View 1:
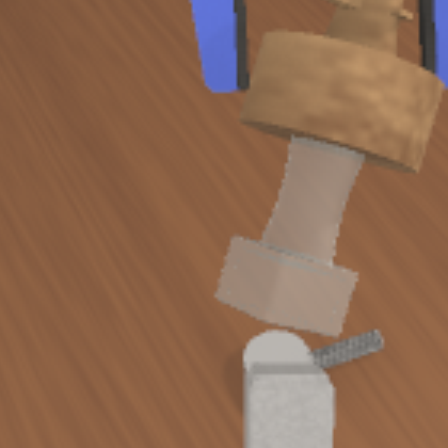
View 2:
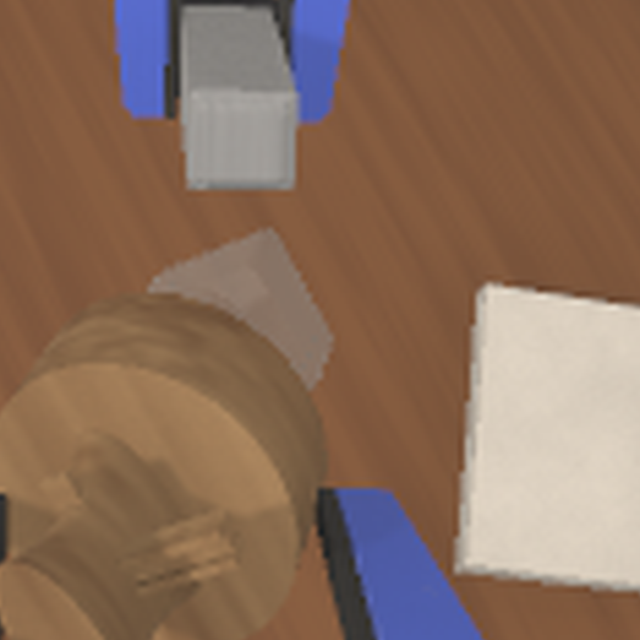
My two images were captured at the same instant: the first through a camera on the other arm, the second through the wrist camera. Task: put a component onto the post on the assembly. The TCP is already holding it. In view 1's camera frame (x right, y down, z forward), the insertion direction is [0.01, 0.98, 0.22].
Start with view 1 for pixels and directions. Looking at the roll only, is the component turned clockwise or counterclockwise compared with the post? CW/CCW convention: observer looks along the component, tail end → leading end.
Counterclockwise

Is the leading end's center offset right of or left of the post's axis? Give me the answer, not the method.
Left

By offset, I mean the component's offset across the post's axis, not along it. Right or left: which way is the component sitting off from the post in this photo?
left

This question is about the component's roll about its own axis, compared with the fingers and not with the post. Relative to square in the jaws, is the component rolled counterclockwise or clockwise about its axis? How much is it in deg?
Counterclockwise, 30.6°

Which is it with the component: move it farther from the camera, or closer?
Move it closer to the camera, 19.9 mm.

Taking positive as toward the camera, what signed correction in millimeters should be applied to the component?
+19.9 mm

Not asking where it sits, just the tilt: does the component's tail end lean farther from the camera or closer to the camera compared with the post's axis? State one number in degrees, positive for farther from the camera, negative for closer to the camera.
1.8
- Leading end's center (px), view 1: (276, 317)
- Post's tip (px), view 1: (288, 368)
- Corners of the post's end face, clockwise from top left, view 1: (250, 361), (319, 361), (328, 375), (254, 376)
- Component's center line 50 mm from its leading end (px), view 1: (354, 55)
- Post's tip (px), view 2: (243, 146)
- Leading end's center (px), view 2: (245, 308)
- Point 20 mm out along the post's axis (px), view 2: (255, 209)
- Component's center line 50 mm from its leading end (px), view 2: (135, 521)
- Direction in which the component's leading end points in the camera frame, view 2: [0.31, -0.40, 0.87]
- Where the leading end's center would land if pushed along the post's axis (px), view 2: (242, 289)
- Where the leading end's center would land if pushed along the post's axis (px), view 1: (275, 346)
